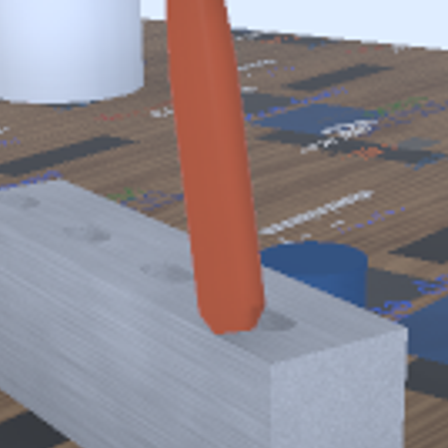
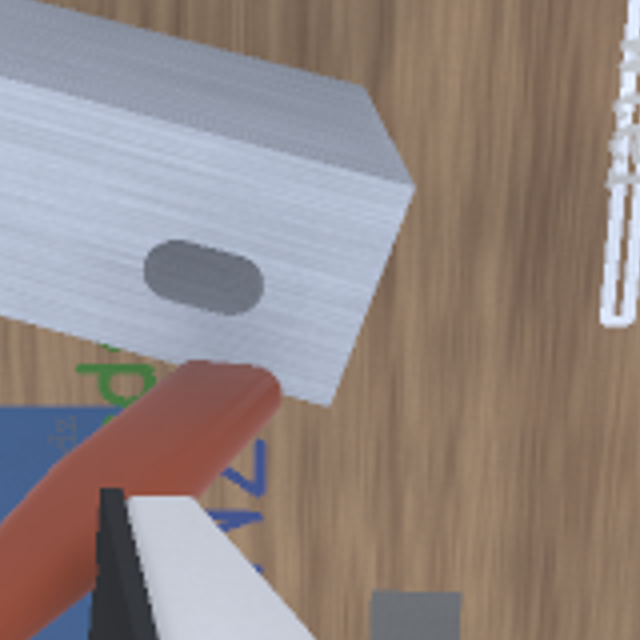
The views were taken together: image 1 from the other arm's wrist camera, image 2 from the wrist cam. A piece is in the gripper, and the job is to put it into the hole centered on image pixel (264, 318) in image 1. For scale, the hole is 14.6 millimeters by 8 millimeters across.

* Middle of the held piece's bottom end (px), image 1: (234, 332)
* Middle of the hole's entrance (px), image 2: (203, 277)
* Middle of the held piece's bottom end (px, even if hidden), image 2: (234, 382)
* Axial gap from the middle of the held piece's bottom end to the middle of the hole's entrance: 2.0 mm
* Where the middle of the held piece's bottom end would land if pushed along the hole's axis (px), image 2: (233, 374)
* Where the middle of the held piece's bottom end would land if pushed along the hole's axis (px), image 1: (234, 343)
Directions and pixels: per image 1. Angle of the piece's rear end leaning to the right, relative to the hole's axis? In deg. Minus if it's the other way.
-6
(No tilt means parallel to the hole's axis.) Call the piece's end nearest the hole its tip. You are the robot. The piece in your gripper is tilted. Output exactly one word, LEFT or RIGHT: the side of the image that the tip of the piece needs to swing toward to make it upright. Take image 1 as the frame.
LEFT
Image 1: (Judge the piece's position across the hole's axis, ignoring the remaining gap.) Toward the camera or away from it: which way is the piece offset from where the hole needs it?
Toward
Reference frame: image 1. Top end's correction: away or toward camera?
toward
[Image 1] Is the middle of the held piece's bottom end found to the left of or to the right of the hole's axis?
Left
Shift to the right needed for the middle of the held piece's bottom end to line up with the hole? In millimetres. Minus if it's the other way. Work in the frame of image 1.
+5.4
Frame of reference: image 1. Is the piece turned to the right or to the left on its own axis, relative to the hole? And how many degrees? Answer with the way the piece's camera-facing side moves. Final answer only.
18° right
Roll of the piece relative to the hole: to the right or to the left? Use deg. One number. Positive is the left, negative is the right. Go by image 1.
-18
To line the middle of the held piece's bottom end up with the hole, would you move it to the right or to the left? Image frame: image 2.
Left
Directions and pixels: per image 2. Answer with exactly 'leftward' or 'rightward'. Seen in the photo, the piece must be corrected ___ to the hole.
leftward
